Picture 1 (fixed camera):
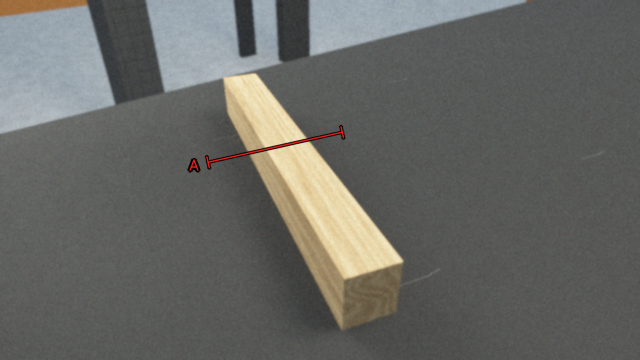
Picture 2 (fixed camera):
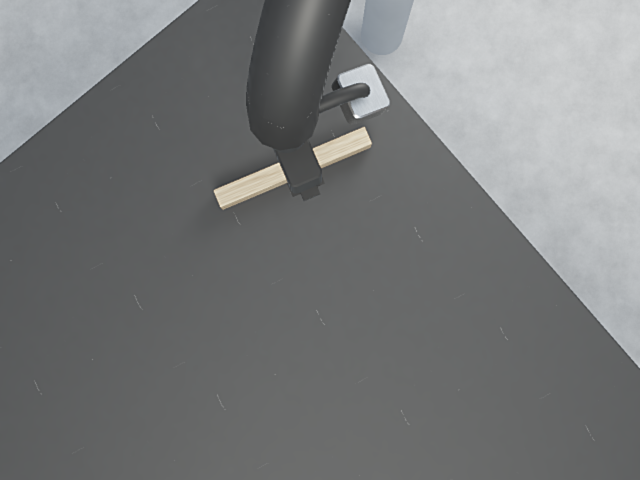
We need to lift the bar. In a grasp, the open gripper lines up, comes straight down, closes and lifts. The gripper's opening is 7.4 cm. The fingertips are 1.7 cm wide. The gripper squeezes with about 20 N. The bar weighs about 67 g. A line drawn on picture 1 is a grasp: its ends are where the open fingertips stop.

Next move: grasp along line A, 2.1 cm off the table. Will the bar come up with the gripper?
Yes
